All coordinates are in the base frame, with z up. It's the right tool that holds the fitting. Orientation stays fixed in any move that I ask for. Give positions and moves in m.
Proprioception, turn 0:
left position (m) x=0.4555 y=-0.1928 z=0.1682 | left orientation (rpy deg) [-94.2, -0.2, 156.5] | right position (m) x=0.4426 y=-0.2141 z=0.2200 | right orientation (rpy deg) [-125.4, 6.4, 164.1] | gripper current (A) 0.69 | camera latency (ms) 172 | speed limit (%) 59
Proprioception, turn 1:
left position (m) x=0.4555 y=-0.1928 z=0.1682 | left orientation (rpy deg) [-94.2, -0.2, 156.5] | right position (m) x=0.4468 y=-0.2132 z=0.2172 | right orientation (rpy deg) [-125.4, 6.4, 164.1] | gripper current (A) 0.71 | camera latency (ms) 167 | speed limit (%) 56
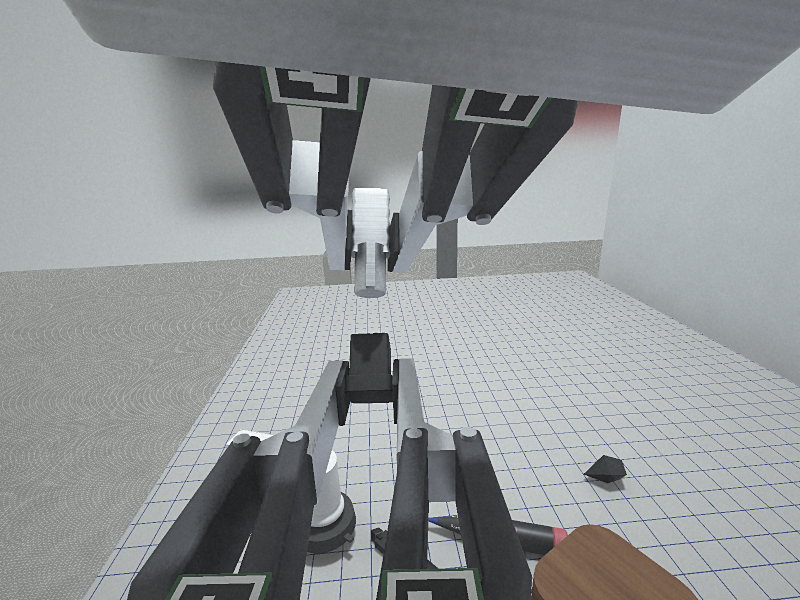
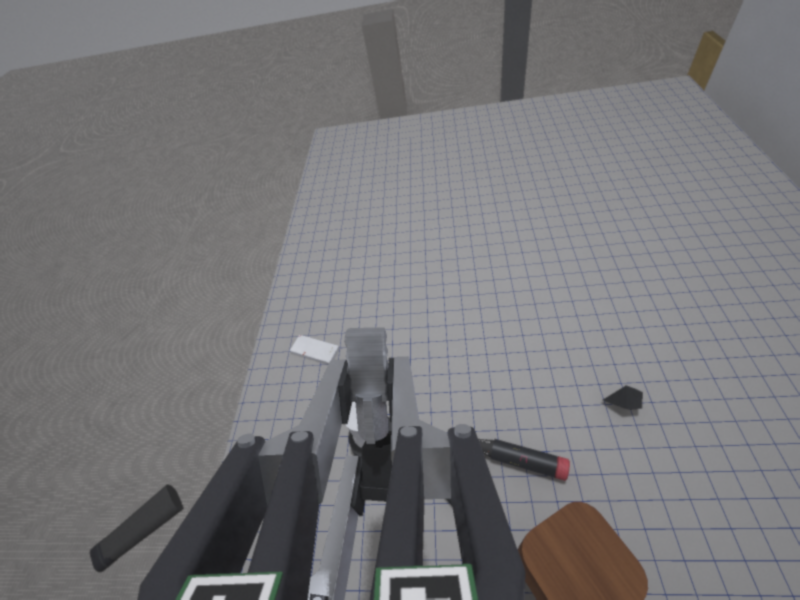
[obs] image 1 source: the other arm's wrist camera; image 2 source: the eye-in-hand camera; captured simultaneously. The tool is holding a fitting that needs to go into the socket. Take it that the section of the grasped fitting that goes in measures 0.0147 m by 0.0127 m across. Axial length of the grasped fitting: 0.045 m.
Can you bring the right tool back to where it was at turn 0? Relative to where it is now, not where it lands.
x=-0.0042 y=-0.0009 z=0.0028
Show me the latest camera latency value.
167 ms
